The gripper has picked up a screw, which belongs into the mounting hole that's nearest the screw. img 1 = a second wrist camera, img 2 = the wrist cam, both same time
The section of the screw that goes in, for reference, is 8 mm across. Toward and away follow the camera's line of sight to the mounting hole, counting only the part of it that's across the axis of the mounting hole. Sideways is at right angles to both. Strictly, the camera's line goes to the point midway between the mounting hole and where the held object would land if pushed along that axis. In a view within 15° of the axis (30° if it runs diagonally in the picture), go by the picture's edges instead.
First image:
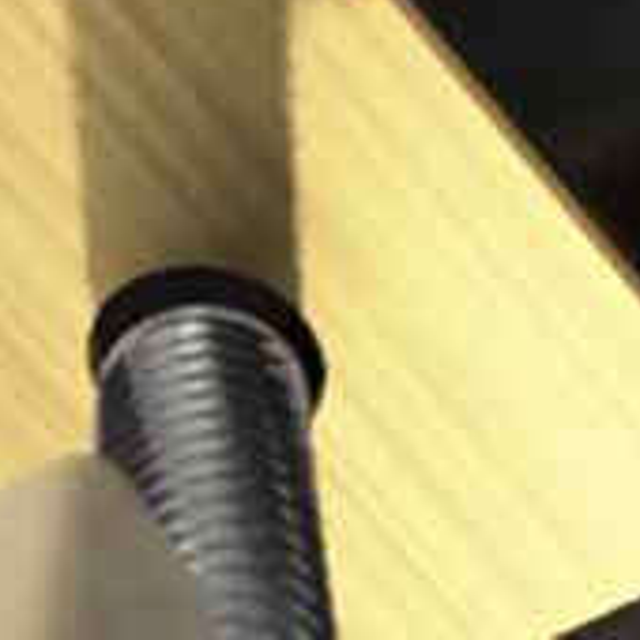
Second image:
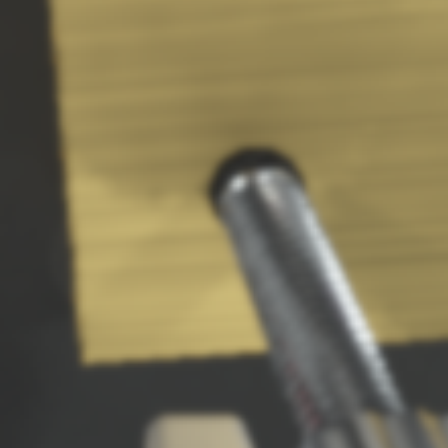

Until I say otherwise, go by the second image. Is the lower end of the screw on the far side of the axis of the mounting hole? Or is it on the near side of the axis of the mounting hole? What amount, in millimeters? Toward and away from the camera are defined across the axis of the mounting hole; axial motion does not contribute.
Far side, 0.2 mm

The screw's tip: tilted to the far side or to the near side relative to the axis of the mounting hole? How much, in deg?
Near side, 14°

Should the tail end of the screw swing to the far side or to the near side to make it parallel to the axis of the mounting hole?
Near side
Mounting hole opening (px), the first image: (205, 365)
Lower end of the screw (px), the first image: (200, 398)
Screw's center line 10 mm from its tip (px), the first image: (210, 559)
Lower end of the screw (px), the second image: (262, 203)
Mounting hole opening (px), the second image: (256, 192)
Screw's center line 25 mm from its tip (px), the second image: (354, 433)
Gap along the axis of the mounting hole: 2.0 mm
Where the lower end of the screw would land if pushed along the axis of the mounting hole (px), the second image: (257, 194)
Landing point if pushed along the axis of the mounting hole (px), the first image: (209, 363)
